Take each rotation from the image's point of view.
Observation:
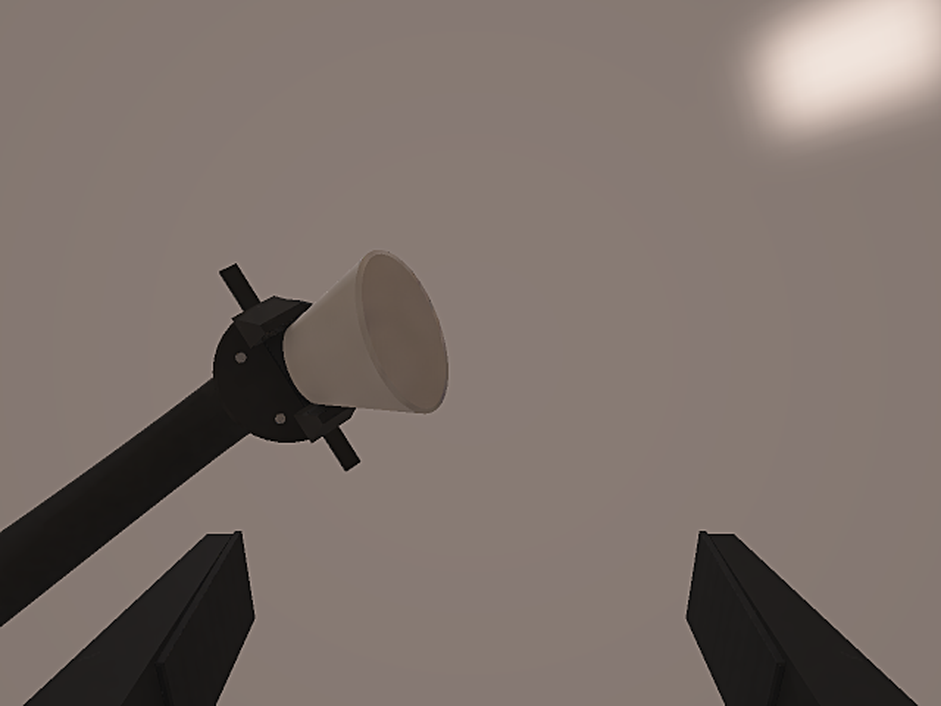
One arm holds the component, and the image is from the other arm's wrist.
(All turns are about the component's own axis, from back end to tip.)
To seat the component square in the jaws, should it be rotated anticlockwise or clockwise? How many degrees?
11.4° anticlockwise
